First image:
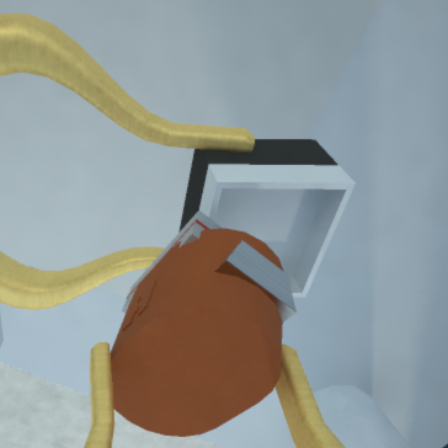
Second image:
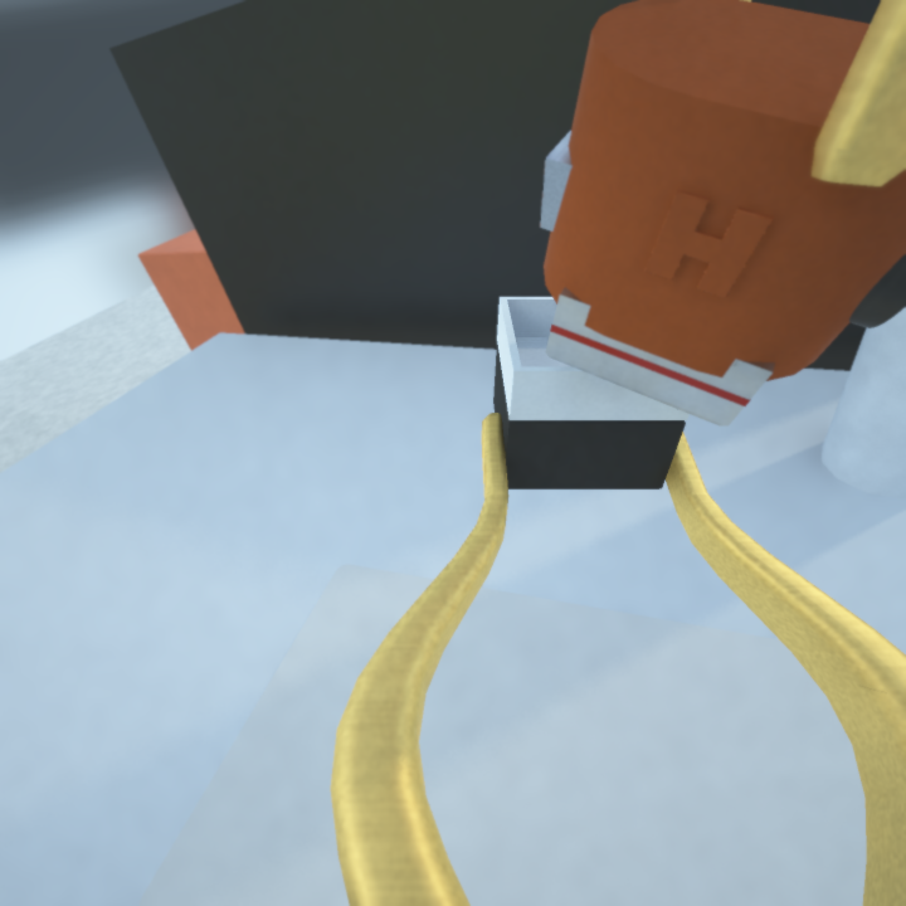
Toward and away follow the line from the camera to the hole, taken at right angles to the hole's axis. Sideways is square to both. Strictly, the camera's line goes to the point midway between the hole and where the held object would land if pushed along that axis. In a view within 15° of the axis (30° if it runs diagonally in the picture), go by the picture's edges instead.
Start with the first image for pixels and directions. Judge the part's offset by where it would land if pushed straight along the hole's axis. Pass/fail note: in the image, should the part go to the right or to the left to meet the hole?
To the right

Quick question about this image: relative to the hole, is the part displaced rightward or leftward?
It's displaced leftward.

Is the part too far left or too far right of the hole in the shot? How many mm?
Left, 14 mm

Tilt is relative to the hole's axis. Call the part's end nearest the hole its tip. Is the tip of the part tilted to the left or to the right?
The tip is tilted to the right.

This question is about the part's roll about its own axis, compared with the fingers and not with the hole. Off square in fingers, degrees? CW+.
+28.7°

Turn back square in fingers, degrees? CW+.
-28.7°

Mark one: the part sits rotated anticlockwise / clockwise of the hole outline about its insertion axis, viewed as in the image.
clockwise

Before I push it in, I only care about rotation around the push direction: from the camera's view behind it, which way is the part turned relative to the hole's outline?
Clockwise
